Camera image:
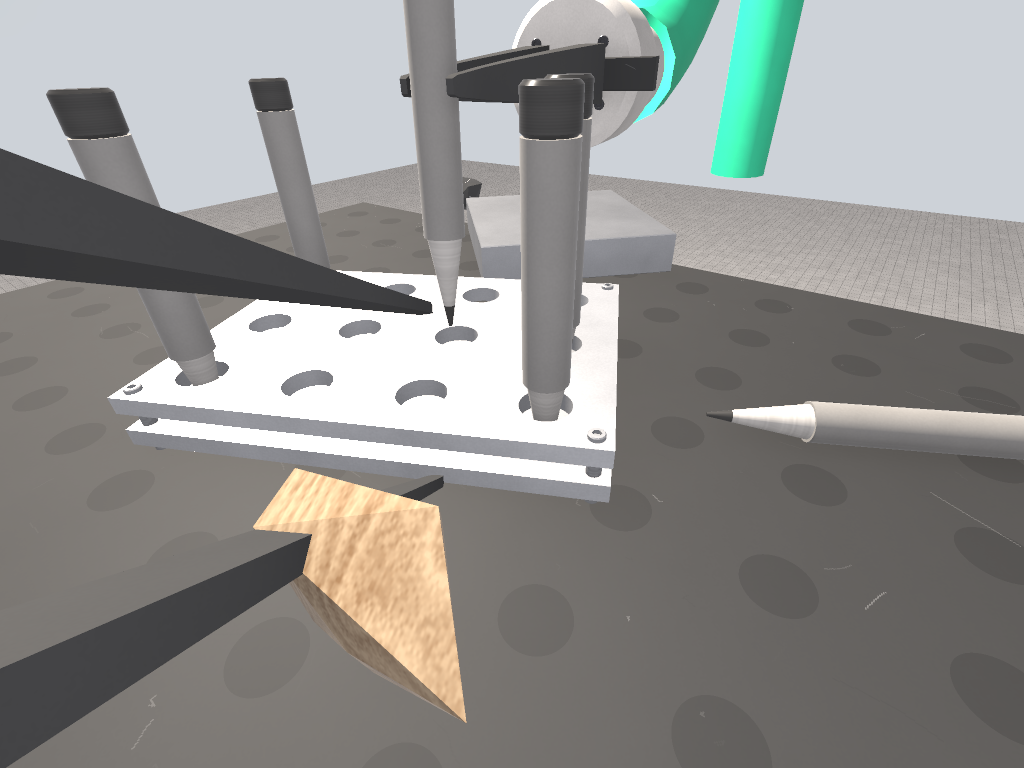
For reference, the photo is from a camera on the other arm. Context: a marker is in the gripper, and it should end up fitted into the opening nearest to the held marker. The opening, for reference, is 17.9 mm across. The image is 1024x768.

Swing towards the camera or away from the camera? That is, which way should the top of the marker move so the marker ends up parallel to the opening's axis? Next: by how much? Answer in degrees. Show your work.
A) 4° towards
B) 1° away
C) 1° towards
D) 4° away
If it were straight, the marker would be seen about 64° from end-on
It's seen about 68° from end-on
Its top leans 68 - 64 = 4° away from the camera, so its lower end points towards the camera
So: A
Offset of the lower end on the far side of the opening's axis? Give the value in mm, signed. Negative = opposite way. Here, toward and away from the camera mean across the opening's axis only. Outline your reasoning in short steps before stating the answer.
Lower end at (450, 325), opening at (456, 335)
Gap along the axis ≈ 6.3 mm
Pushed straight in, it lands at (452, 339)
Its miss has a component of 3.1 px towards the camera
Scale that way ≈ 1.13 px/mm
Offset = 3.1 / 1.13 = 2.7 mm
So: -2.7
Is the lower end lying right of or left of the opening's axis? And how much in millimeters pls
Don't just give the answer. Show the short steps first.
Lower end at (450, 325), opening at (456, 335)
Gap along the axis ≈ 6.3 mm
Pushed straight in, it lands at (452, 339)
Its miss has a component of 4.6 px left
Scale that way ≈ 2.45 px/mm
Offset = 4.6 / 2.45 = 1.9 mm
So: 1.9 mm left
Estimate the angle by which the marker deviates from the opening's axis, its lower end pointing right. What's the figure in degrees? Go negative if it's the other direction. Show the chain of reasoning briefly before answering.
Lower end at (450, 325)
50 mm back along its center line: (441, 192)
If it were straight, that would be at (437, 194)
The difference has a component of 4.2 px right
At about 2.89 px/mm, that's 4.2 / 2.89 = 1.5 mm
Its top leans asin(1.5 / 50) = 2° that way, so its lower end points left
So: -2
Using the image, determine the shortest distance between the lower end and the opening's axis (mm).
3.3
